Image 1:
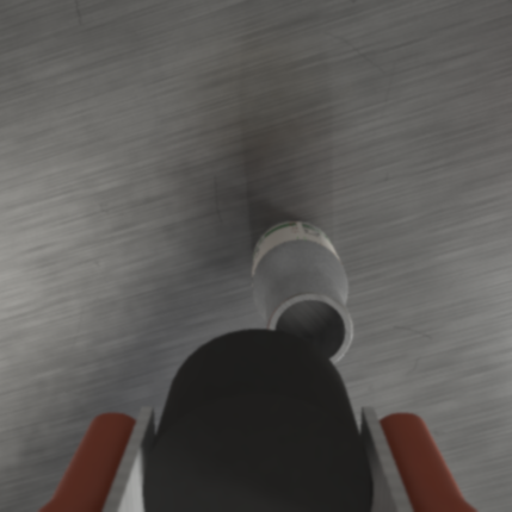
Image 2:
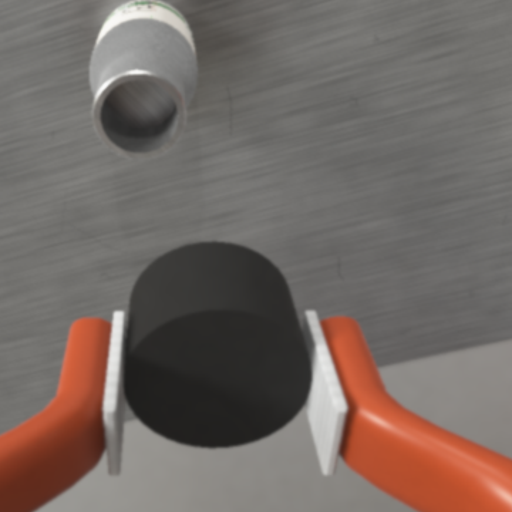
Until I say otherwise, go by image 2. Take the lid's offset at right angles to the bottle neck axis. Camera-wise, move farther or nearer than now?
Nearer
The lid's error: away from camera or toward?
Away from the camera.
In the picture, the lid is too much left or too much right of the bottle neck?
Too much right
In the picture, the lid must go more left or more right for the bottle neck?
More left
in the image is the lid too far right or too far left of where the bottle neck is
too far right
